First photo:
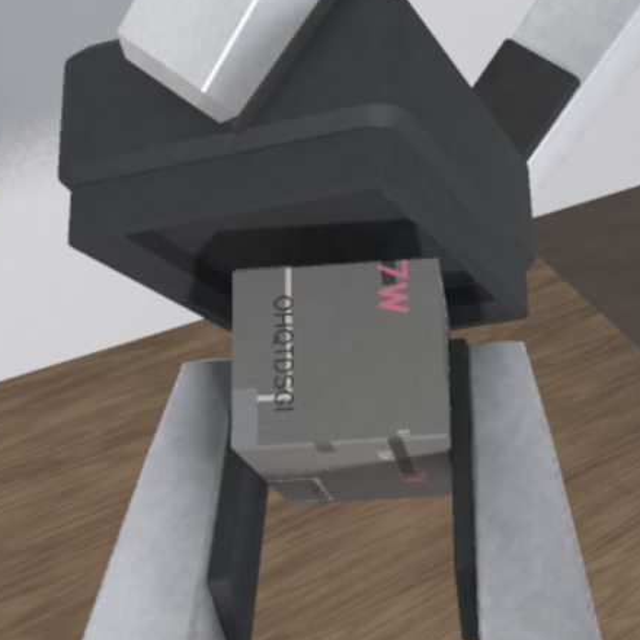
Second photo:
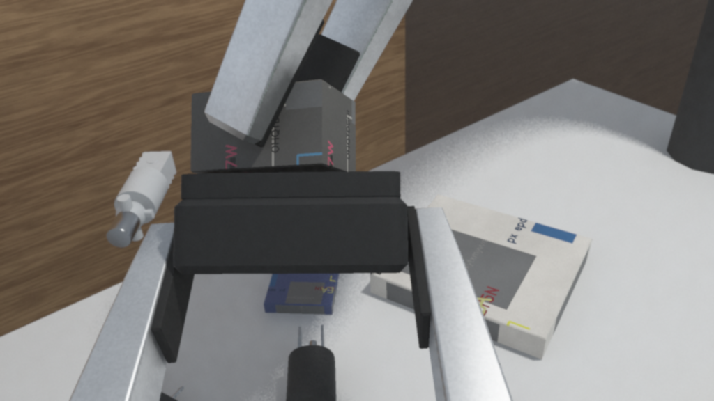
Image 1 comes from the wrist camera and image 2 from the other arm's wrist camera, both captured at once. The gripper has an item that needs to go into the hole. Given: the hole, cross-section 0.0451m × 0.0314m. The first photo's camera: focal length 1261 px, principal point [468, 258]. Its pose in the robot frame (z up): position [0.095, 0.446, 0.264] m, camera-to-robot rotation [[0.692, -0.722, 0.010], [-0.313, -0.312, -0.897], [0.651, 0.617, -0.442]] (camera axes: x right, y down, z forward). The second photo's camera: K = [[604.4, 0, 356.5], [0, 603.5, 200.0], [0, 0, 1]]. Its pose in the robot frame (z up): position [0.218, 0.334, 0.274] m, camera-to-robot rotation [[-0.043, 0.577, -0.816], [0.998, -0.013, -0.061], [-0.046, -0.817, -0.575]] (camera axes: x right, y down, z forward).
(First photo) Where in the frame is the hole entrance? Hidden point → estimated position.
[323, 283]
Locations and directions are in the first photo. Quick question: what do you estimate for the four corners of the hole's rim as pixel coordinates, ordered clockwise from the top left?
[110, 245], [369, 197], [497, 314], [289, 346]
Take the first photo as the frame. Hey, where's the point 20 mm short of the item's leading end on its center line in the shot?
[359, 466]
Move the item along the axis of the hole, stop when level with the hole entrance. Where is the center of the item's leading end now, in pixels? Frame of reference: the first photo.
[354, 296]
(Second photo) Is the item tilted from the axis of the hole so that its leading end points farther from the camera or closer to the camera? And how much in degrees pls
Farther, 0.2°
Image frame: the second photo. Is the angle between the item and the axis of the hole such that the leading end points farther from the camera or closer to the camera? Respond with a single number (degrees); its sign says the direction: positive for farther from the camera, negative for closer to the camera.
0.2
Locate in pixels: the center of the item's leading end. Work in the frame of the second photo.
[275, 174]
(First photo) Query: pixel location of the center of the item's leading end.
[354, 311]
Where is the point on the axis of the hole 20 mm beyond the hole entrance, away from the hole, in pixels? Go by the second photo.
[300, 109]
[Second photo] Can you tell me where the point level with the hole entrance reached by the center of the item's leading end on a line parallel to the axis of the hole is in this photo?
[275, 181]
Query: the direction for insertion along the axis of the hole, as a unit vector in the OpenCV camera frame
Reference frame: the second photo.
[0.01, 1.00, -0.08]
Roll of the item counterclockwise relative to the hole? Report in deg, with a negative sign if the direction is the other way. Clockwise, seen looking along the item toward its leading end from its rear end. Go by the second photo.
-16.6
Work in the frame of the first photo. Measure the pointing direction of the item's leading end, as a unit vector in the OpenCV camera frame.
[-0.06, -0.94, 0.35]
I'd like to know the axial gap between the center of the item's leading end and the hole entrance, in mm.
2.0 mm
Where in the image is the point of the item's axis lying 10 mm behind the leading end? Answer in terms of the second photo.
[275, 137]
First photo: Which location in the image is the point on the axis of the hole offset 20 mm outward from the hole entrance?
[325, 441]
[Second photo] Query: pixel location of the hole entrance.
[300, 181]
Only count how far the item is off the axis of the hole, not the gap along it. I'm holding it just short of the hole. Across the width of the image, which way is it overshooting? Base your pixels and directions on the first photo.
To the right.
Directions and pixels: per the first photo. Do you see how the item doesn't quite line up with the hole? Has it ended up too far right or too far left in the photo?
It's ended up too far right.
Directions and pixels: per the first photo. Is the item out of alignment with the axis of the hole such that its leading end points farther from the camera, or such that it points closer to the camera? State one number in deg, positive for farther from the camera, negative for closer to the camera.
0.1
